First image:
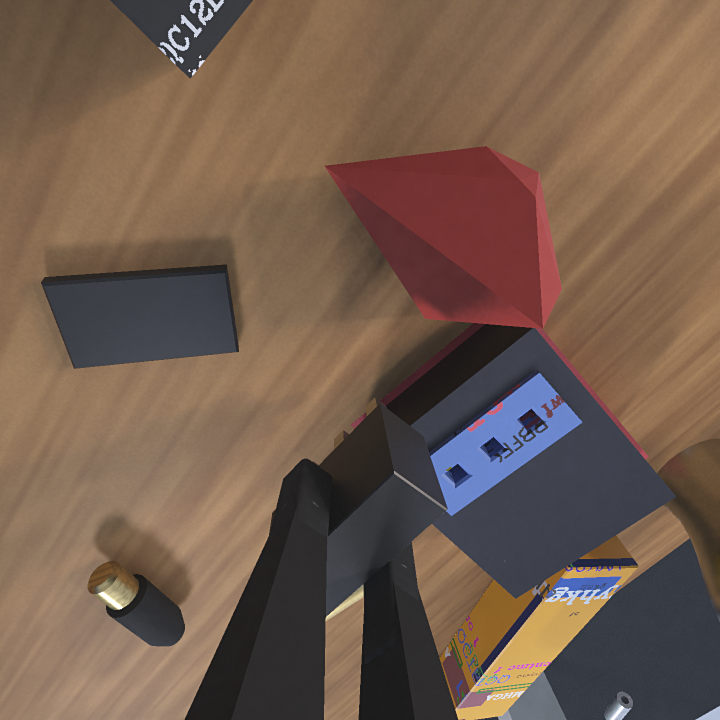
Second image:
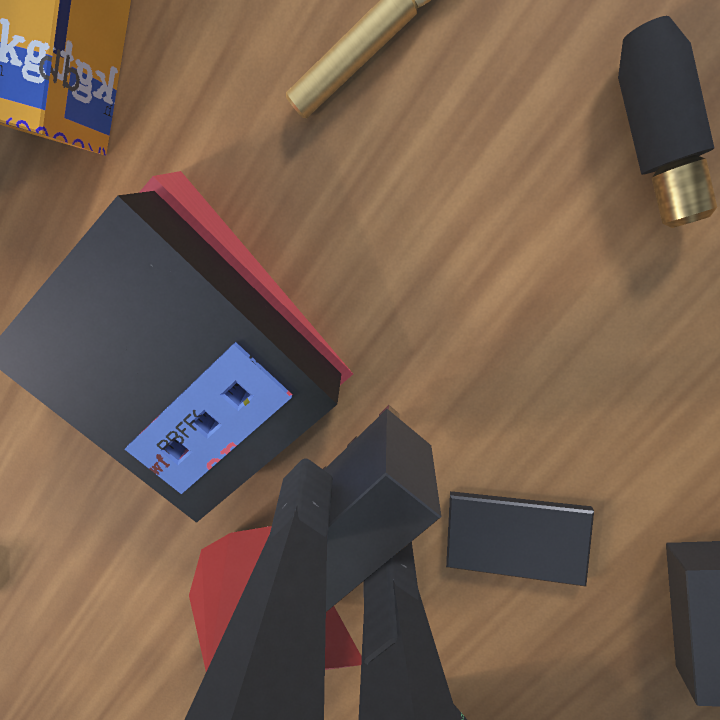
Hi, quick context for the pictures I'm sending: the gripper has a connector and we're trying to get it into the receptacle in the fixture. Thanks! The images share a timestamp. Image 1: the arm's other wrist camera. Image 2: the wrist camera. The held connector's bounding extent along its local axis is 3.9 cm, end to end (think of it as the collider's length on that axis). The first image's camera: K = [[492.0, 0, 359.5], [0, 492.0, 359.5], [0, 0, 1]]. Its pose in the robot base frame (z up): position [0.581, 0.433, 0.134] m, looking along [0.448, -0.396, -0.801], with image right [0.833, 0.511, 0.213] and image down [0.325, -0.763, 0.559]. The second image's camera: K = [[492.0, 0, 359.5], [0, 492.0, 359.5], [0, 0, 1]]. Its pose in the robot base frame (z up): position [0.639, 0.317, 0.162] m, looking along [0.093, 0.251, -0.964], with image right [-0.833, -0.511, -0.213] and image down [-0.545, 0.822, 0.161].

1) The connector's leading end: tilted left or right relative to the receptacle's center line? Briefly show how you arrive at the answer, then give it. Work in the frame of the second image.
Leading end at (357, 444)
30 mm back along its center line: (347, 523)
If it were straight, that would be at (353, 525)
The difference has a component of 6.5 px left
At about 4.98 px/mm, that's 6.5 / 4.98 = 1.3 mm
Its rear end leans asin(1.3 / 30) = 2° that way, so its leading end points right
Answer: right

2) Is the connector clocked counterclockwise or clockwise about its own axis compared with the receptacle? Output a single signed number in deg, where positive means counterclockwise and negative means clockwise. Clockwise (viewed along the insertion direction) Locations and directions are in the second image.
6

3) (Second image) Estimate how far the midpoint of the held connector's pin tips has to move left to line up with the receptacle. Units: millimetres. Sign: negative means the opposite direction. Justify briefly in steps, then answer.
Leading end at (357, 444), receptacle at (205, 424)
Gap along the axis ≈ 1.5 mm
Pushed straight in, it lands at (357, 441)
Its miss has a component of 149.5 px right
Scale that way ≈ 3.92 px/mm
Offset = 149.5 / 3.92 = 38.1 mm
Answer: 38.1

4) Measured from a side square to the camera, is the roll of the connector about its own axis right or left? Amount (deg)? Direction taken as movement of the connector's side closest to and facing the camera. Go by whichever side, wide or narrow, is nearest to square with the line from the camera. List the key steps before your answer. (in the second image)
Across its leading end, its midline runs from (351, 440) to (362, 448)
Square to the camera, that would run from (350, 443) to (364, 445)
So it's rolled about 35° right
Answer: right, 35°
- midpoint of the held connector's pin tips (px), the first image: (343, 438)
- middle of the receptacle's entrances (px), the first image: (492, 448)
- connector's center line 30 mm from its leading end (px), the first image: (348, 520)
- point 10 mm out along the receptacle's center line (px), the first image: (503, 471)
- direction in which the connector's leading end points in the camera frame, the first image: [-0.06, -0.40, 0.92]
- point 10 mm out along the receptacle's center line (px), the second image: (192, 445)
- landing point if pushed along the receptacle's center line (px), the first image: (344, 435)

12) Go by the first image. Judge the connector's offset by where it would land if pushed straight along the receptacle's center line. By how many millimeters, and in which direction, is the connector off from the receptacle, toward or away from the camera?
14.0 mm toward the camera

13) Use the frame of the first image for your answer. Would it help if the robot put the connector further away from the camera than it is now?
Yes

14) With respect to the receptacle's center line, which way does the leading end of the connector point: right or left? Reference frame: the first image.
left

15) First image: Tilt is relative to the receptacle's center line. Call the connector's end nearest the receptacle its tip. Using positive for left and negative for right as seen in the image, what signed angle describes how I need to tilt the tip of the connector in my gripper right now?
-2°
